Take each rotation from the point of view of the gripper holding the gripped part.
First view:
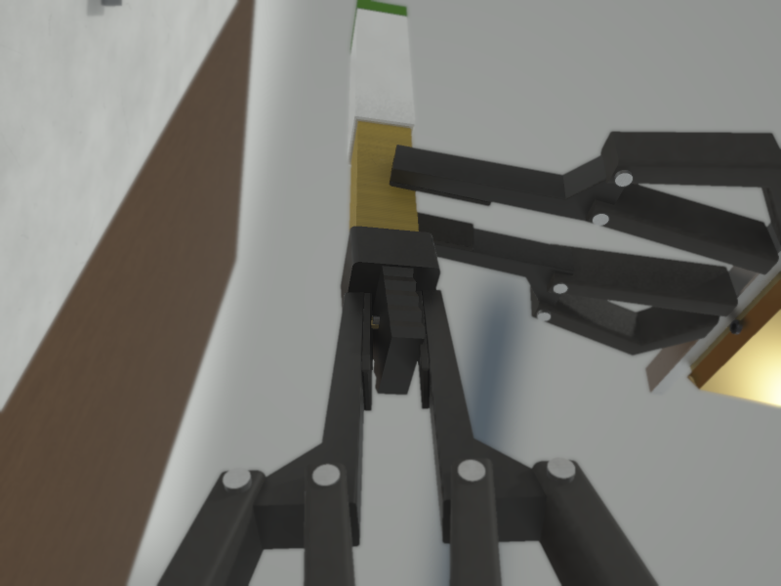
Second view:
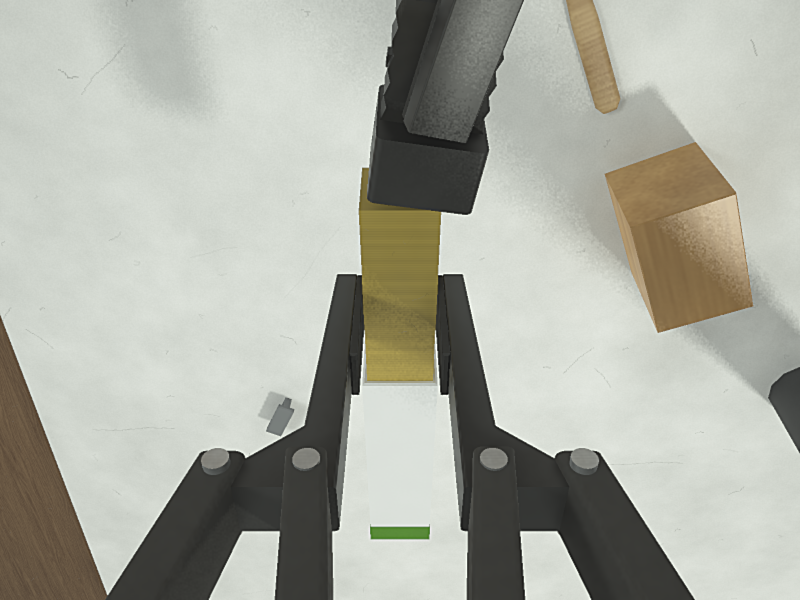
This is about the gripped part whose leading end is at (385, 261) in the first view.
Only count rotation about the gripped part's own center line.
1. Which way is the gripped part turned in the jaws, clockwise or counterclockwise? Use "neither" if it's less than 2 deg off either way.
clockwise

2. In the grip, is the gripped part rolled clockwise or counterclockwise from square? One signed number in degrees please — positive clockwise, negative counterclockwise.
12
